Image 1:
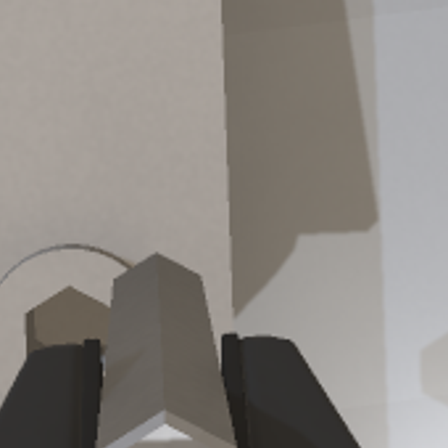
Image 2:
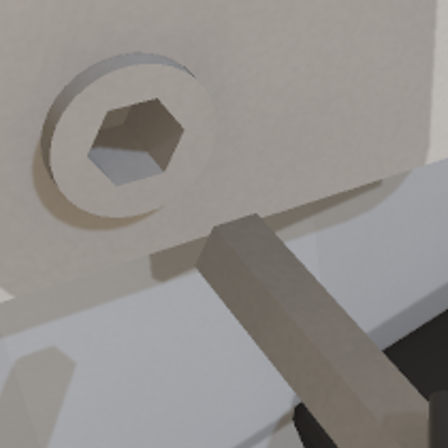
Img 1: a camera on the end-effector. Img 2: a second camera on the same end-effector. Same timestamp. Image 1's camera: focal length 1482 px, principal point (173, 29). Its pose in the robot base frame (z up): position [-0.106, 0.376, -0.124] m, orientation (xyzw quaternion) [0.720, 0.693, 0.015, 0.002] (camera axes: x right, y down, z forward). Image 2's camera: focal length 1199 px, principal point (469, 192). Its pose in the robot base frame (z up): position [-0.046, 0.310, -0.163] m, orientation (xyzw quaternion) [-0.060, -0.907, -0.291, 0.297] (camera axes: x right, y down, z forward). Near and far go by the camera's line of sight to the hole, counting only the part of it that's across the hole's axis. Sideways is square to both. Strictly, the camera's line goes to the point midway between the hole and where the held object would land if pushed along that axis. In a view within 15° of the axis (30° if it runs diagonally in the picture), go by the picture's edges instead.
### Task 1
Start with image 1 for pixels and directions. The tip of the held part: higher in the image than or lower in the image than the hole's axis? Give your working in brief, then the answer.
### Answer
Tip at (158, 301), hole at (71, 337)
Gap along the axis ≈ 8.9 mm
Pushed straight in, it lands at (157, 279)
Its miss has a component of 57.5 px up in the image
Scale that way ≈ 11.63 px/mm
Offset = 57.5 / 11.63 = 4.9 mm
Final answer: higher
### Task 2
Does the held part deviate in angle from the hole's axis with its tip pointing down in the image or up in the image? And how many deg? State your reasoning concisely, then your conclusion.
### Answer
Tip at (158, 301)
30 mm back along its center line: (163, 405)
If it were straight, that would be at (162, 406)
The difference has a component of 0.2 px up in the image
At about 16.72 px/mm, that's 0.2 / 16.72 = 0.0 mm
Its rear end leans asin(0.0 / 30) = 0° that way
Final answer: 0°
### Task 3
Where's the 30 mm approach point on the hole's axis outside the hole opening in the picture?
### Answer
(47, 443)
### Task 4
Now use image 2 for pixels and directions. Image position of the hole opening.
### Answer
(136, 142)
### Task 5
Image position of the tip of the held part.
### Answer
(234, 248)
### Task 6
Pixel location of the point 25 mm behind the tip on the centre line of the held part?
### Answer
(383, 424)
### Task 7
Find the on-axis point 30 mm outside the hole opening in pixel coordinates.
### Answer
(301, 337)
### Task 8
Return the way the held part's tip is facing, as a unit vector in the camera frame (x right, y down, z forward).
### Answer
[-0.57, -0.49, 0.65]
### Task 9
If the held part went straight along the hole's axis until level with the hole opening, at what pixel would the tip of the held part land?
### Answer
(191, 198)
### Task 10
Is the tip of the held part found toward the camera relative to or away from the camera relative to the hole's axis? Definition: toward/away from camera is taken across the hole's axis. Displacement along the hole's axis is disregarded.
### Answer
away
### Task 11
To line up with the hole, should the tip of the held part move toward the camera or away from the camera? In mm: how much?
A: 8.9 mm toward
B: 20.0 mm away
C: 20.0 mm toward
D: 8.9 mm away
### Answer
A
